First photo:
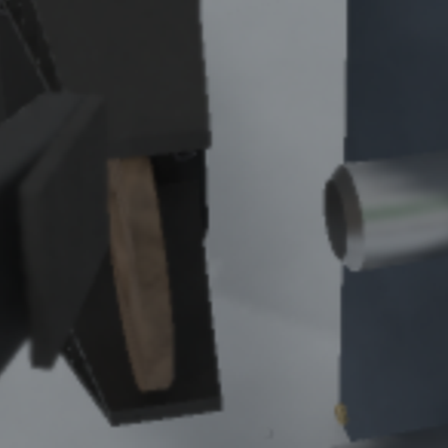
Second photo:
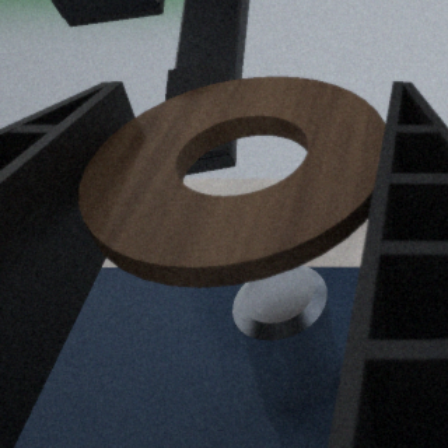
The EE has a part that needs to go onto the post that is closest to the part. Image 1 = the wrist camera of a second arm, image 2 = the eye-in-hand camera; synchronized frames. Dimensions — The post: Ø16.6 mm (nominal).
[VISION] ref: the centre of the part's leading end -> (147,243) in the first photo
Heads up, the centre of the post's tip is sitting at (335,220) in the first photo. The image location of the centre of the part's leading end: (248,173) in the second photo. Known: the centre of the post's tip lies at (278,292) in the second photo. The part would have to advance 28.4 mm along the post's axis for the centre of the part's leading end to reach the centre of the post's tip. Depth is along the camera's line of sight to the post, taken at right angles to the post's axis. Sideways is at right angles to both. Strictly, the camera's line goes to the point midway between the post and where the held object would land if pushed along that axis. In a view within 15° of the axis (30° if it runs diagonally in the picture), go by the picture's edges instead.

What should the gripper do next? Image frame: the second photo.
It's lined up and straight, so slide it straight on.
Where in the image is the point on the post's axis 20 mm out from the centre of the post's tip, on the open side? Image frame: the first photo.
(204,238)
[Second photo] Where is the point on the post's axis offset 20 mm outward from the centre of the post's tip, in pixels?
(259,211)
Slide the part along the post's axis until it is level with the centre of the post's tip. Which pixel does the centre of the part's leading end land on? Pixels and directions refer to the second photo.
(278,294)
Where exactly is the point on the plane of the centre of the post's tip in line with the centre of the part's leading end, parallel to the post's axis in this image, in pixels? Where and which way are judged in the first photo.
(334,218)
